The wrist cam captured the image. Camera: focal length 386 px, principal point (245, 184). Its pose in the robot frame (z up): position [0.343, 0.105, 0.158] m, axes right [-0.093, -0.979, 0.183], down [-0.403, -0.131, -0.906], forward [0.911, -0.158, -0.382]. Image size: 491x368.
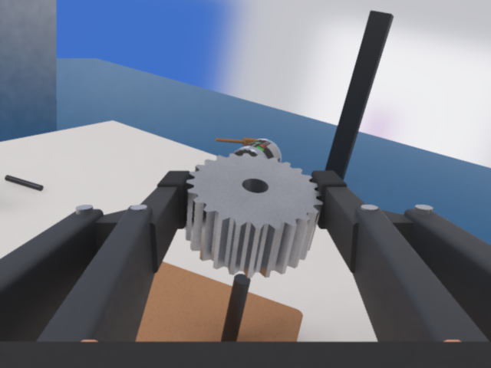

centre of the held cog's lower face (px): (248, 231)
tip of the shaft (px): (242, 278)
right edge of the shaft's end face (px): (250, 280)
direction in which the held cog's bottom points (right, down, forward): [-0.12, 0.84, 0.53]
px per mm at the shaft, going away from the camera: 1.4
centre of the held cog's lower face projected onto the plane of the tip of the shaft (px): (236, 284)
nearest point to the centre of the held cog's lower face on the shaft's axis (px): (254, 226)
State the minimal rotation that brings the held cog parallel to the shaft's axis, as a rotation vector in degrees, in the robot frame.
[4, 9, 0]
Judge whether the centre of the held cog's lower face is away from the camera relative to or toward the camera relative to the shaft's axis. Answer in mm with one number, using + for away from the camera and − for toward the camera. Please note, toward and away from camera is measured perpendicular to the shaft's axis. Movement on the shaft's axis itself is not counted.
-5
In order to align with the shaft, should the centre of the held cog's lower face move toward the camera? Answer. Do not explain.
no
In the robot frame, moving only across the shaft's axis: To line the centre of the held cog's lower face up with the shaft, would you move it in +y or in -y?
-y
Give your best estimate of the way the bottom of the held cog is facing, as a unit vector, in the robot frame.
[0.15, -0.08, -0.99]
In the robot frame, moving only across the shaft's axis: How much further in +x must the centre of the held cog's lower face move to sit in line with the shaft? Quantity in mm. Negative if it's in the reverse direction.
4
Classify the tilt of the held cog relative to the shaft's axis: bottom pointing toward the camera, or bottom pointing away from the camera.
away
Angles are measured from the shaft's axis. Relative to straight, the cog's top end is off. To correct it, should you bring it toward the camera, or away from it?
away
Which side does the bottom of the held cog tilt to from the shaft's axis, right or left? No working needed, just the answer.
right
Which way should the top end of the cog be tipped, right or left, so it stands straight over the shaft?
It should be tipped right.
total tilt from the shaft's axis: 10 deg
